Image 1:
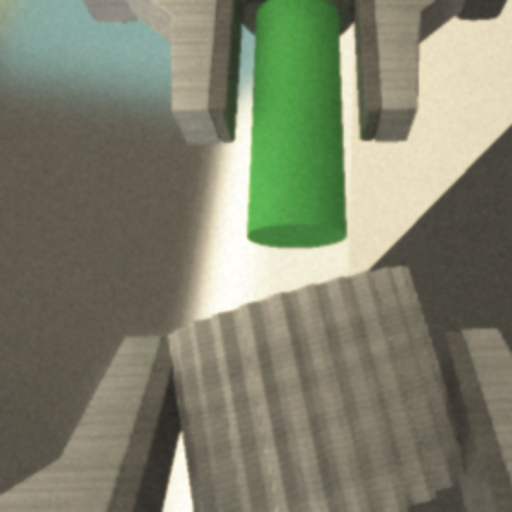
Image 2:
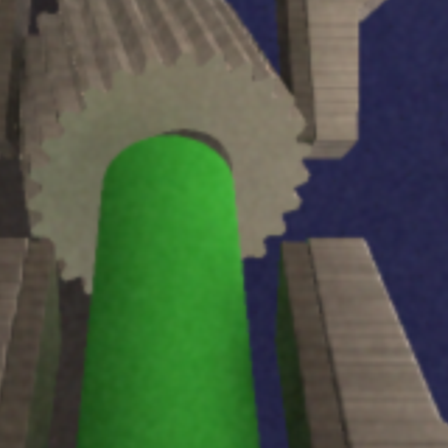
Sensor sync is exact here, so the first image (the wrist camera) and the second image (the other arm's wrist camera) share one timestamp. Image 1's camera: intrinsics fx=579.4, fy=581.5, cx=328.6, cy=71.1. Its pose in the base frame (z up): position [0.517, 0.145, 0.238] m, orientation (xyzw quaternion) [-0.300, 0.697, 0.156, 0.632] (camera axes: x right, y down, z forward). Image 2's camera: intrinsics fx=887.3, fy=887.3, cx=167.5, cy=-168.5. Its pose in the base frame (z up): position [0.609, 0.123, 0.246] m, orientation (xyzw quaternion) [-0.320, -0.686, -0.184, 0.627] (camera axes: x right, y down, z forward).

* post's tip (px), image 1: (296, 237)
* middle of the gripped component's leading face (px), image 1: (292, 303)
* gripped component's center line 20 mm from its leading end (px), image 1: (330, 470)
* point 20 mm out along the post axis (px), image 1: (296, 406)
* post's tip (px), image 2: (168, 190)
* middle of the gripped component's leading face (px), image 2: (174, 183)
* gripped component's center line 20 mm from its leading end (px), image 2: (137, 88)
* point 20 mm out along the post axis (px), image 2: (168, 76)
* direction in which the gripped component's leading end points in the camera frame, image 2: [0.24, 0.27, -0.93]
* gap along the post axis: 8 mm
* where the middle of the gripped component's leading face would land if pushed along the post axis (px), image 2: (174, 233)
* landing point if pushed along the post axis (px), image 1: (292, 247)
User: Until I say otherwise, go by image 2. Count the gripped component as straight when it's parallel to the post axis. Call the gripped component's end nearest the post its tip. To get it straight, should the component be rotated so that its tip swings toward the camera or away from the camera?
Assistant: Away from the camera
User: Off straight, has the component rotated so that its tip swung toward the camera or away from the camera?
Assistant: Toward the camera
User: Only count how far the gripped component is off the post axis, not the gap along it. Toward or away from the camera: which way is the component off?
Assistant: Away from the camera
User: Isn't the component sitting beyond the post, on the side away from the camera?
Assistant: Yes
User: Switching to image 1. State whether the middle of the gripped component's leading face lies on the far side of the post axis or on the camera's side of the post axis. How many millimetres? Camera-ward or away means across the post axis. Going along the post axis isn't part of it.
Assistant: far side, 6 mm
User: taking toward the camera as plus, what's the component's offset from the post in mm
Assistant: -6 mm
